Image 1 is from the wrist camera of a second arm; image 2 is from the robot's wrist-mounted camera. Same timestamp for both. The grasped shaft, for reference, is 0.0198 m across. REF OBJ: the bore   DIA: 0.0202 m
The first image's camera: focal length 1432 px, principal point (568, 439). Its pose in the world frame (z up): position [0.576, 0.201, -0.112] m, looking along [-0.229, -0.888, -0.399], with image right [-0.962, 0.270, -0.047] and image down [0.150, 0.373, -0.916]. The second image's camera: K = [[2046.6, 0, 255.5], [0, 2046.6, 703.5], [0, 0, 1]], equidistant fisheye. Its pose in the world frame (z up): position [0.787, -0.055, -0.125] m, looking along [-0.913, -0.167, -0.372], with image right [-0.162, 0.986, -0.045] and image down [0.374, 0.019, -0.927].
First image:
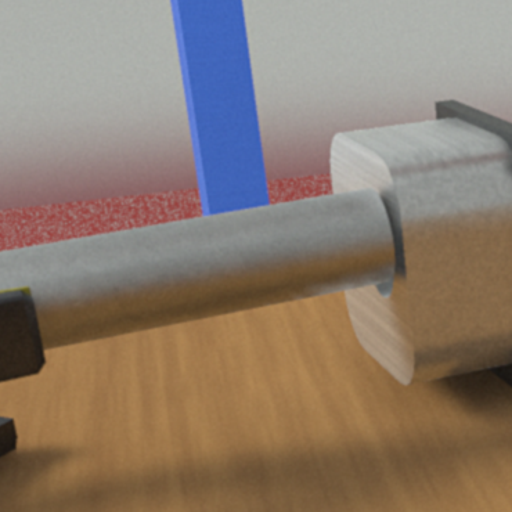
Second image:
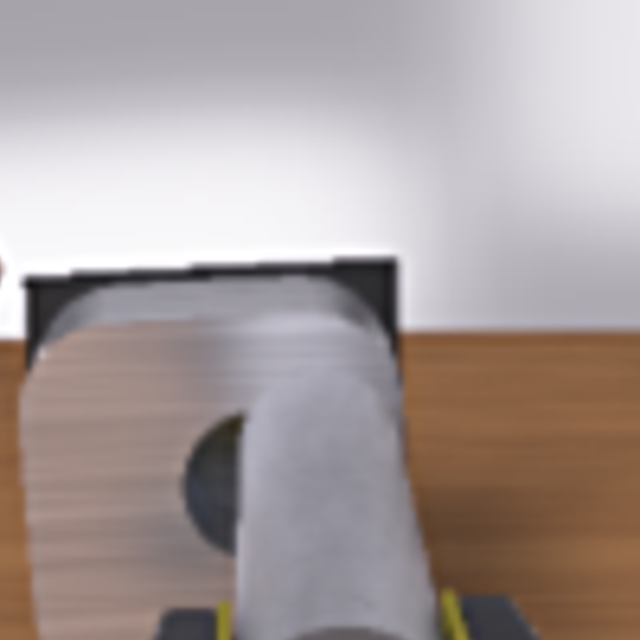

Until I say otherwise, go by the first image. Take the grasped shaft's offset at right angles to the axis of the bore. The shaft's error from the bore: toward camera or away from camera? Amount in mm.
Toward camera, 9 mm.

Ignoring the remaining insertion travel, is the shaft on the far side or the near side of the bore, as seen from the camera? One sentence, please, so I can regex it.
It is on the near side.

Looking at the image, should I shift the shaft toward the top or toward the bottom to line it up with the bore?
Shift it toward the bottom of the image.

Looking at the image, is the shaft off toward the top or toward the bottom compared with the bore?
It's off toward the top of the image.

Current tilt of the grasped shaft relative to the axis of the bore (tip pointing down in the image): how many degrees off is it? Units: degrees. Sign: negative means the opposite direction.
-1

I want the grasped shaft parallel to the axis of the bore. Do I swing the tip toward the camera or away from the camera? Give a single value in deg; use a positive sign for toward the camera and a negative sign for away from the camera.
-1

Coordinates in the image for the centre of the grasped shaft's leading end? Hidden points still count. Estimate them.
(378, 235)

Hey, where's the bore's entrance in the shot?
(377, 251)

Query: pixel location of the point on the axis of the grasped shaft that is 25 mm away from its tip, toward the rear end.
(261, 256)

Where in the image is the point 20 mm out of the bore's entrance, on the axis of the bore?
(286, 266)

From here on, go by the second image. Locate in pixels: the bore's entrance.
(261, 486)

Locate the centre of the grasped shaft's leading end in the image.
(319, 445)

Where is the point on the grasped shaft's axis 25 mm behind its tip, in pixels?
(325, 505)

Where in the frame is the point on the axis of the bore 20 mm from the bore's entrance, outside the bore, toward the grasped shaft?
(262, 532)

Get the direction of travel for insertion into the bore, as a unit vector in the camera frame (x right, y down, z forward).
[-0.01, -0.37, 0.93]

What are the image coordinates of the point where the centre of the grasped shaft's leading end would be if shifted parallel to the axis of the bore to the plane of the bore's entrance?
(319, 441)

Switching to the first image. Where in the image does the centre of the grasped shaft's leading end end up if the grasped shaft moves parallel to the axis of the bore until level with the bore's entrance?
(386, 233)
